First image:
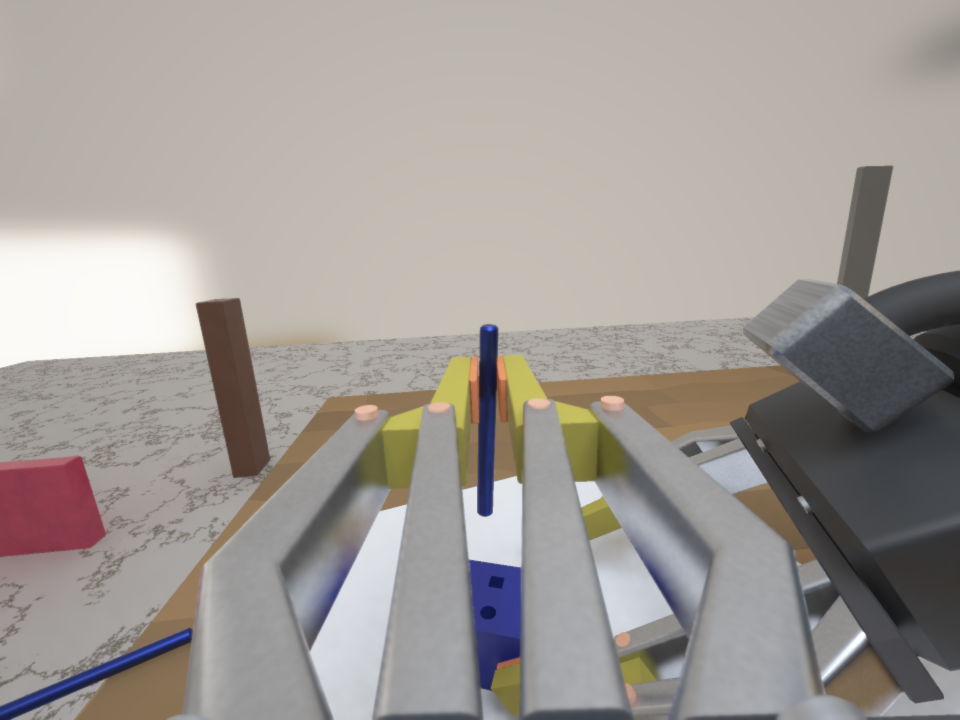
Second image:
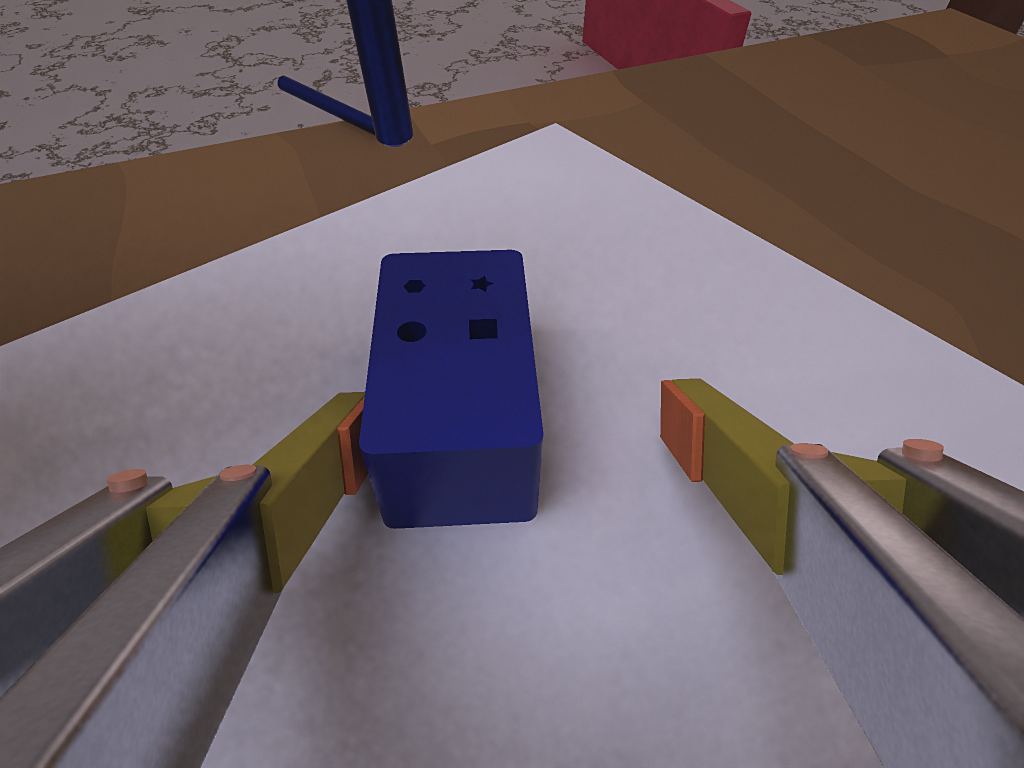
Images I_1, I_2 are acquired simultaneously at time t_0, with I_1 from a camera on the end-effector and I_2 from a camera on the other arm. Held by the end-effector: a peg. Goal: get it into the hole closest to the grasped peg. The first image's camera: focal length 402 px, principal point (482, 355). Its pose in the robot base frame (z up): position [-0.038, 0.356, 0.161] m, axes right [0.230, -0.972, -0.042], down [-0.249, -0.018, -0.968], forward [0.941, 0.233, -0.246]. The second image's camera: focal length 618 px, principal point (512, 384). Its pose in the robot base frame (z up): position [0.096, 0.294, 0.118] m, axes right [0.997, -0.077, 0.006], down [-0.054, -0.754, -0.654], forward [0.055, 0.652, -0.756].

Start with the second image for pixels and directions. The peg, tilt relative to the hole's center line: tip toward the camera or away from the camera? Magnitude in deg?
away, 4°
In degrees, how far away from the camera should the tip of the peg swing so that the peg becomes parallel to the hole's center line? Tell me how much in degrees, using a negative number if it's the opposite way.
-4
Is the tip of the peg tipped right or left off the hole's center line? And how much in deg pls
right, 2°
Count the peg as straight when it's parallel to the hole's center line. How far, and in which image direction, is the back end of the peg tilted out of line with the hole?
2° to the left
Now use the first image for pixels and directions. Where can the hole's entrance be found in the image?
(488, 612)
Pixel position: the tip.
(484, 512)
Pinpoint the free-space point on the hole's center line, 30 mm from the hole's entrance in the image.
(485, 545)
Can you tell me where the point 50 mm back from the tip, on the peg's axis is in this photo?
(487, 383)
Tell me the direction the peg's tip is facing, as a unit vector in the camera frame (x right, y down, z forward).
[-0.02, 0.96, 0.29]
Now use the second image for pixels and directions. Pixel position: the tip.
(395, 139)
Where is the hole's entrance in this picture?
(411, 331)
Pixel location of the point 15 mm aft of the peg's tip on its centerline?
(376, 39)
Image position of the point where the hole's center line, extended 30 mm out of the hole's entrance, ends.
(391, 206)
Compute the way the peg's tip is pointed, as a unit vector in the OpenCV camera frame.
[0.02, 0.60, 0.80]
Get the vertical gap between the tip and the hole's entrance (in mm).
42 mm
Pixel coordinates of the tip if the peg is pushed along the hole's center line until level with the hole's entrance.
(422, 330)
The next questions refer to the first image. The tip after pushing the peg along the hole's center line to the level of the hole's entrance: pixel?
(489, 607)
